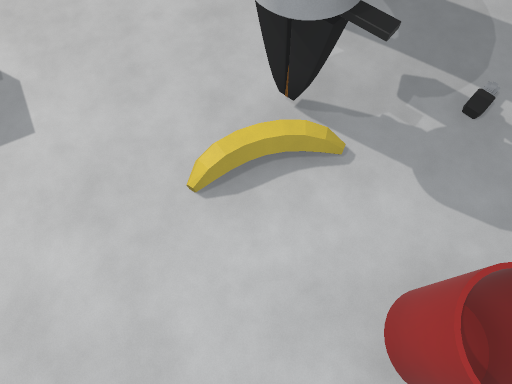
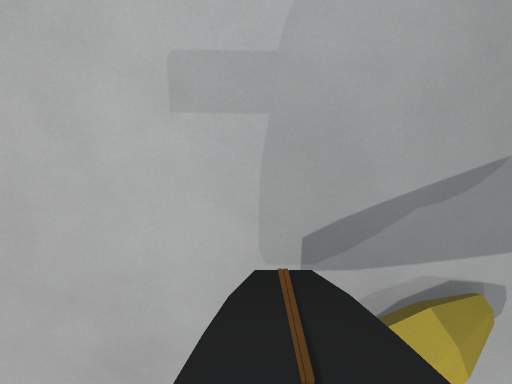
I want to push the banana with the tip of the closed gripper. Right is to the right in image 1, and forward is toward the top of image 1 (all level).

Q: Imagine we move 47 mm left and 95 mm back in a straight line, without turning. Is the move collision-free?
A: No.
